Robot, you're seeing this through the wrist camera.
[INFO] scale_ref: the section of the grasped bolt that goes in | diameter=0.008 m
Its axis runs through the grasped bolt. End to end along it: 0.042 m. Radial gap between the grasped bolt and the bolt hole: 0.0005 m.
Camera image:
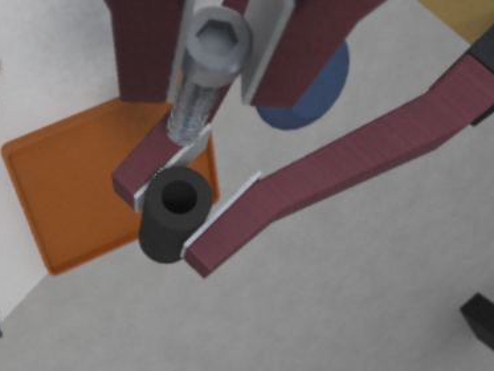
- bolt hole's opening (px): [179, 197]
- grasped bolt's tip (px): [183, 130]
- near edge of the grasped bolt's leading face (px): [178, 145]
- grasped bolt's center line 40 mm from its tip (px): [215, 43]
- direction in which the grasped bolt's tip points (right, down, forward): [-0.02, 0.13, 0.99]
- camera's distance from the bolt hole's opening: 15.7 cm
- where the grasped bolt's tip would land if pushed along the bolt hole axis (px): [176, 154]

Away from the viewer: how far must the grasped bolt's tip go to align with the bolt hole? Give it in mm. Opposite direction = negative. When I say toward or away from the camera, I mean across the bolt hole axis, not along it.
-10.7

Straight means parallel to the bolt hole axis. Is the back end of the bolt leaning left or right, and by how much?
Right, 2°

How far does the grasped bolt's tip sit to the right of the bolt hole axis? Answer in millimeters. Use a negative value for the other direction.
-3.7
